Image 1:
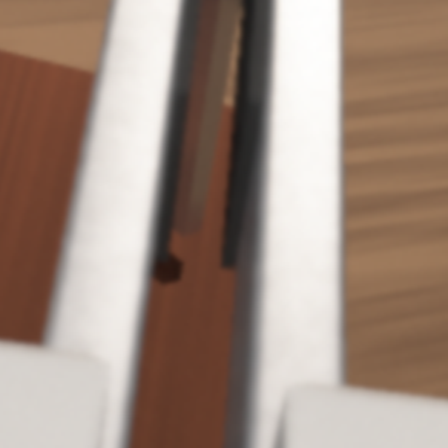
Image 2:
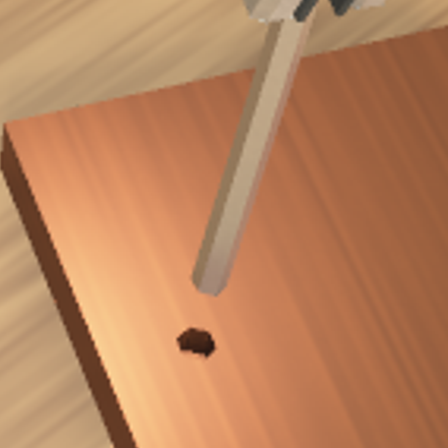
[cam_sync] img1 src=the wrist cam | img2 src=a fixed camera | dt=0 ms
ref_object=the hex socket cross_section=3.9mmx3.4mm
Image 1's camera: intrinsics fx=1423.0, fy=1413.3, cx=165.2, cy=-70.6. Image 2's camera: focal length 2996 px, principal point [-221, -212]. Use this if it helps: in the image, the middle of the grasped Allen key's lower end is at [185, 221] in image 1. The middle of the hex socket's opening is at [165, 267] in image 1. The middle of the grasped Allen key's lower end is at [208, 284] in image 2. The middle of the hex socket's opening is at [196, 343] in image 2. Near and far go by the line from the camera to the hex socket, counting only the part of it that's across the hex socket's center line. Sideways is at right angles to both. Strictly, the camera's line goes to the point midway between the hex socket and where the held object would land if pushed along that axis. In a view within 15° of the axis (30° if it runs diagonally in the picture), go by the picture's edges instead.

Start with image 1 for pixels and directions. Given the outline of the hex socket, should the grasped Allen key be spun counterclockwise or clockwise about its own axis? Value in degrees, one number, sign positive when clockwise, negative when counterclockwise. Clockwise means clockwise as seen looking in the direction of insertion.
2
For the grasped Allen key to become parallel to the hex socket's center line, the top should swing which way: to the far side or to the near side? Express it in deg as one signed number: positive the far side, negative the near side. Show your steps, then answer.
If it were straight, the grasped Allen key would be seen about 32° from end-on
It's seen about 25° from end-on
Its top leans 32 - 25 = 7° to the near side, so its leading end points to the far side
Answer: 7
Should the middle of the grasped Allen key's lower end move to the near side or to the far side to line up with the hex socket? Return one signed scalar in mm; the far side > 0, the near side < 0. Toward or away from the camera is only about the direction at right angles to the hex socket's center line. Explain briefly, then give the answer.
Image 1: leading end at [185, 221], hex socket at [165, 267]
Image 2: leading end at [208, 284], hex socket at [196, 343]
Let g be the gap along the axis, d the offset away from image 1's camera, and s the offset to the right in image 1
s ≈ -0.1 mm
In image 1 it looks 4.5 mm out along the axis: 0.5 g + 0.87 d = 4.5
In image 2 it looks 5.5 mm out along the axis: 0.56 g - 0.79 d - 0.23 s = 5.5
Solving: g = 9.4 mm, d = -0.2 mm
Answer: 0.2
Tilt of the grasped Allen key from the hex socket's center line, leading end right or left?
right
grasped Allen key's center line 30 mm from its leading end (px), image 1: [212, 49]
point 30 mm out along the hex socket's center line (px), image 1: [243, 97]
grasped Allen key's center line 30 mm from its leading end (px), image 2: [282, 49]
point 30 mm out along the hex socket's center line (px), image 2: [234, 151]
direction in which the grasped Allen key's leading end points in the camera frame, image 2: [-0.13, 0.78, 0.62]
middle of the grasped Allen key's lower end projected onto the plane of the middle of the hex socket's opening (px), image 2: [196, 341]
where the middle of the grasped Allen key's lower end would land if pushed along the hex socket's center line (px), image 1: [164, 269]
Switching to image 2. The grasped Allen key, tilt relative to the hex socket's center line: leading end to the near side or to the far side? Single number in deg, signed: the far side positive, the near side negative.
-9
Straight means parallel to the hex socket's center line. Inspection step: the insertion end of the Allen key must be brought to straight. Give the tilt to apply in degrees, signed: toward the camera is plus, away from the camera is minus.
-9°
